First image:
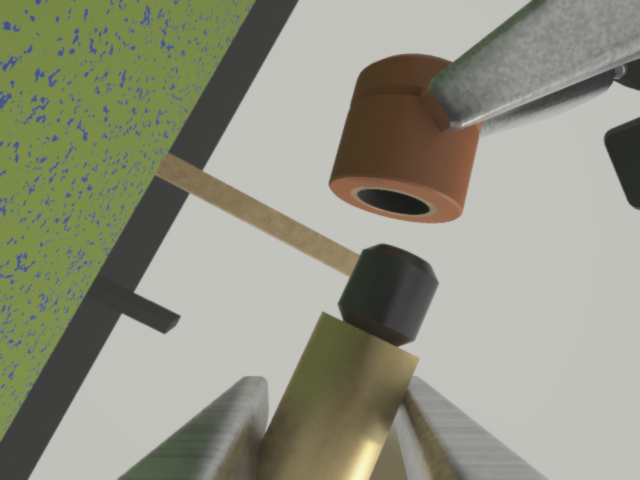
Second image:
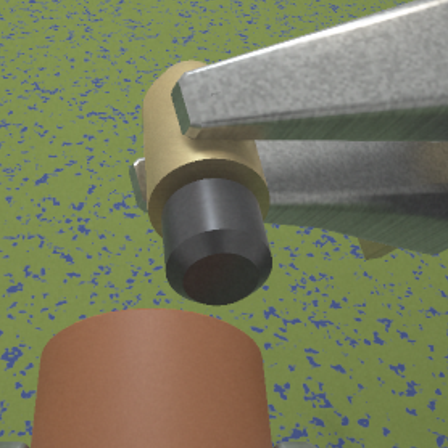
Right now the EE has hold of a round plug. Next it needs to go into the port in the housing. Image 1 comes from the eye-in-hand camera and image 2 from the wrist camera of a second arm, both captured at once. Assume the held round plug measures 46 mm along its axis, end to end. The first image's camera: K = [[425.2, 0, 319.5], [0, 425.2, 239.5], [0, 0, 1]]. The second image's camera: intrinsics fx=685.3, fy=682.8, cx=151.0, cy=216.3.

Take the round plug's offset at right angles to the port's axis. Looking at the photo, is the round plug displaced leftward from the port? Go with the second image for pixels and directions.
No
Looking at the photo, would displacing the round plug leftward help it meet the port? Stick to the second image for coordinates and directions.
Yes
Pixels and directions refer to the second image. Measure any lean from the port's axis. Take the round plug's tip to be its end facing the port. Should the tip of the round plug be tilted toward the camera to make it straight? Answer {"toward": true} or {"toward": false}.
{"toward": false}
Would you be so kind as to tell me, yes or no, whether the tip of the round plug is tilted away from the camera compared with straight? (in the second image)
No
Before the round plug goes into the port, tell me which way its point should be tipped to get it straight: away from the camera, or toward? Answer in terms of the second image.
Away
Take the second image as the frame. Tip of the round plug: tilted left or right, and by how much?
Right by 3°
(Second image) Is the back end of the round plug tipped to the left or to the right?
left
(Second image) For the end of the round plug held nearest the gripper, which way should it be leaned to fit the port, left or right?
right
